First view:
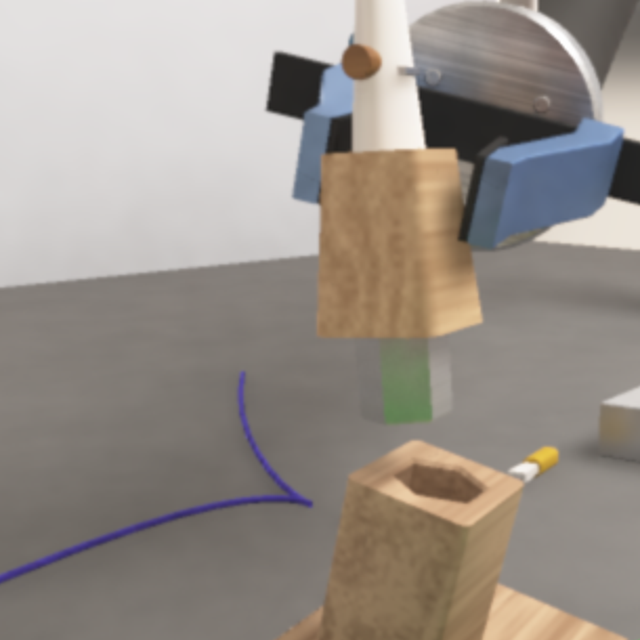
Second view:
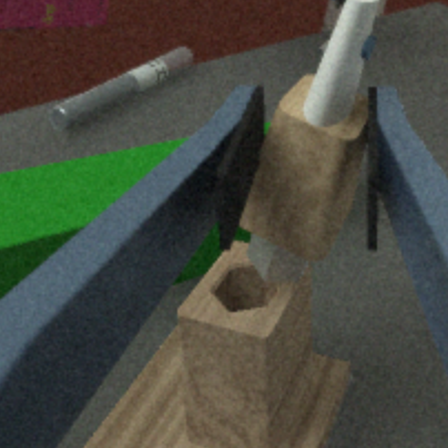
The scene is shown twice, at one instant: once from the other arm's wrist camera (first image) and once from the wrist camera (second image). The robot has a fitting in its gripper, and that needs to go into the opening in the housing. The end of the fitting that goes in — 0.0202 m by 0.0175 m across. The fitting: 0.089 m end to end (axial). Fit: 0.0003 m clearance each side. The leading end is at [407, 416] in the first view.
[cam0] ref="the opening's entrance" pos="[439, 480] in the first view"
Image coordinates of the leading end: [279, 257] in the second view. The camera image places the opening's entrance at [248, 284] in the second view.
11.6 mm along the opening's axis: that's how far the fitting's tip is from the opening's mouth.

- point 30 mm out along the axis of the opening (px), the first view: [468, 352]
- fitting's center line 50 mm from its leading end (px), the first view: [391, 179]
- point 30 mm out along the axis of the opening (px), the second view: [244, 197]
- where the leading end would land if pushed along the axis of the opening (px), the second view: [280, 290]
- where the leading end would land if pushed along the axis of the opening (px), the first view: [396, 463]

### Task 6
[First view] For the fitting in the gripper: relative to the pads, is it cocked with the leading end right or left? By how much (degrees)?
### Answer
right, 16°

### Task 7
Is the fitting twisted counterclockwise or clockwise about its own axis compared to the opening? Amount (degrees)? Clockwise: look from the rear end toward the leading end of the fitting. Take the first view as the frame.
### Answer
0°

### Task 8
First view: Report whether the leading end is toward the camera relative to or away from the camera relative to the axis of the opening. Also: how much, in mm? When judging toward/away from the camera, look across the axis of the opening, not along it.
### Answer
away, 3.7 mm

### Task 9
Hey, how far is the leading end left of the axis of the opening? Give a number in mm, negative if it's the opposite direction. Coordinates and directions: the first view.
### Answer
10.0

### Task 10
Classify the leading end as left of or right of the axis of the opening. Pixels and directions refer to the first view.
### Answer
left

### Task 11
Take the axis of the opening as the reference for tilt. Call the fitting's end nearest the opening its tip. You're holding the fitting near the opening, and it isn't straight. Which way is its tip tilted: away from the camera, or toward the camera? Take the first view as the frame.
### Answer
toward

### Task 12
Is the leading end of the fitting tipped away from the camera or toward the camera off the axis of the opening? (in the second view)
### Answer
away

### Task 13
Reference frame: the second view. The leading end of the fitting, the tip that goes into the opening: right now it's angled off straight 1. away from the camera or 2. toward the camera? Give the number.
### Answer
1
